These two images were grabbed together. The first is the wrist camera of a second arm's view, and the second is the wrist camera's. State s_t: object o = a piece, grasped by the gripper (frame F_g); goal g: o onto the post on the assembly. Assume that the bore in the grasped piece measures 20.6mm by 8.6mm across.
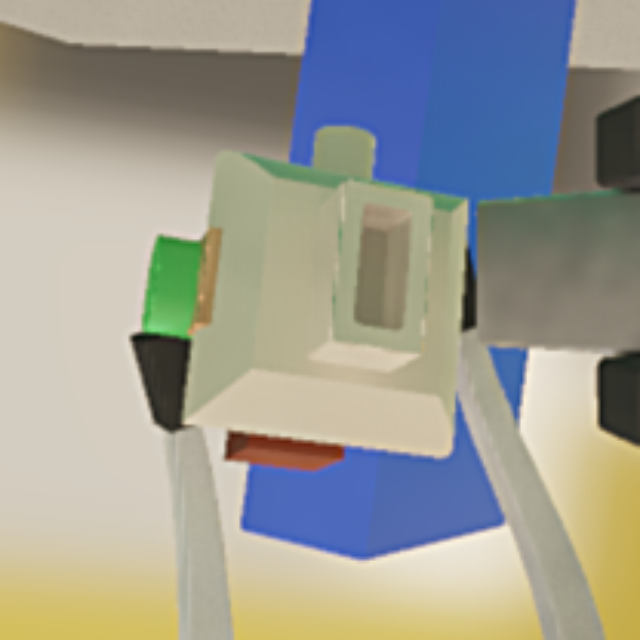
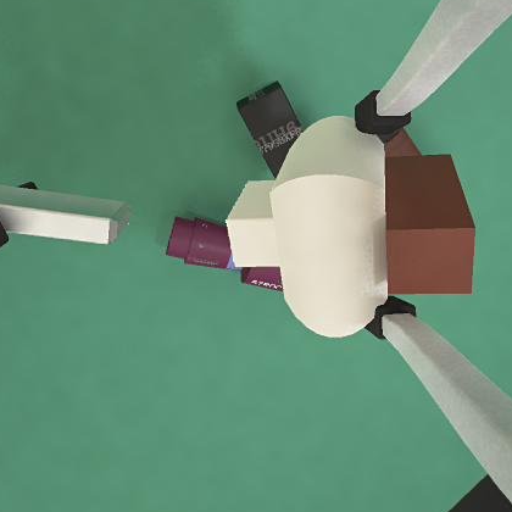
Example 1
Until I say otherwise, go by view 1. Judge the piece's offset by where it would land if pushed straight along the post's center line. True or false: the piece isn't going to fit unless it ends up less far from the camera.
True
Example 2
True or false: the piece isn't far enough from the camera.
False
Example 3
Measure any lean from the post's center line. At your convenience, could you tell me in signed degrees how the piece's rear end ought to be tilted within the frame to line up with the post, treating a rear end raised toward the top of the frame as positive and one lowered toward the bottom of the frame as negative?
+14.3°
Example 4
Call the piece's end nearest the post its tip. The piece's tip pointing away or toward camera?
toward
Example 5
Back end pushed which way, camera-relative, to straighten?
Toward the camera.
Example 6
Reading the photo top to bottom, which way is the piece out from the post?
Toward the top
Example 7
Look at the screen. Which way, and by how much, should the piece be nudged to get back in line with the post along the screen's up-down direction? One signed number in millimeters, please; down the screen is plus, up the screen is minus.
+1.2 mm
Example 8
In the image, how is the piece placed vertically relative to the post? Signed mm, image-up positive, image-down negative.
+1.2 mm
